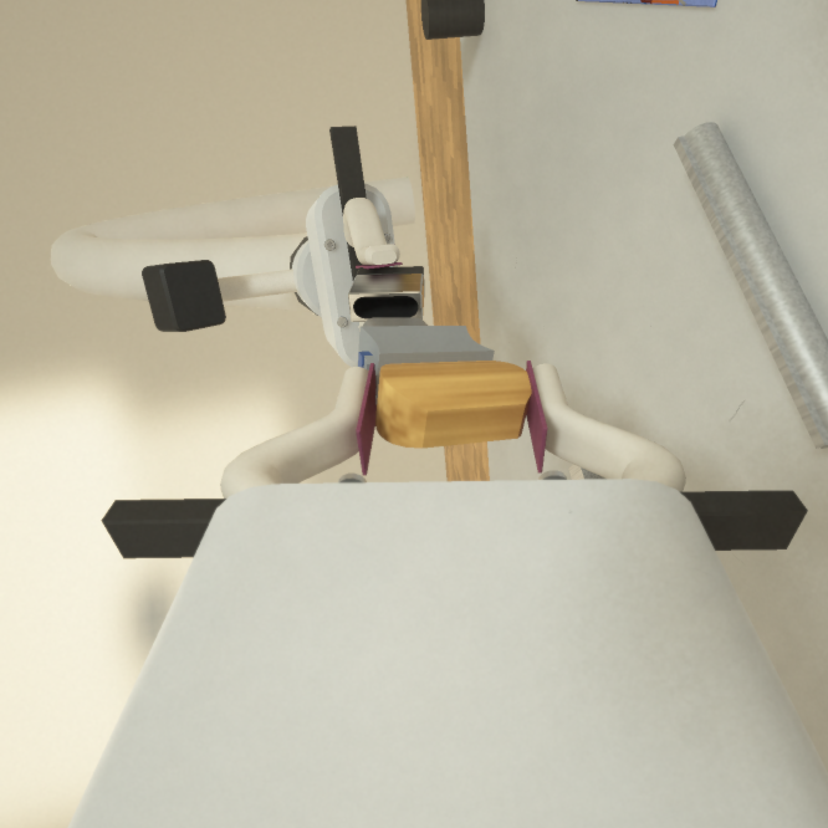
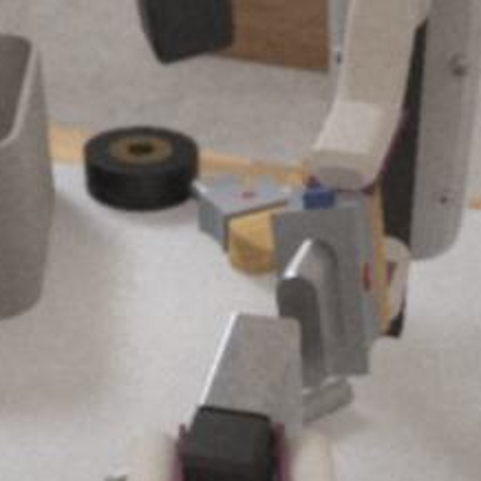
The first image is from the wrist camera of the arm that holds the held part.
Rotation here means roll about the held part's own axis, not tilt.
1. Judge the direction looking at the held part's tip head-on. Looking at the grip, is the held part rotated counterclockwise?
Yes
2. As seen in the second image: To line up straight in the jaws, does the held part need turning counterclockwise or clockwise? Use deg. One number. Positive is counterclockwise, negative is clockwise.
-10
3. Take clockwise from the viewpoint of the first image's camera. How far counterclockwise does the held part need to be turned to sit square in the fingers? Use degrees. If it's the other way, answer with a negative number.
10
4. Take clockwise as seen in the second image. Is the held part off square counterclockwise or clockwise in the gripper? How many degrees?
10° counterclockwise
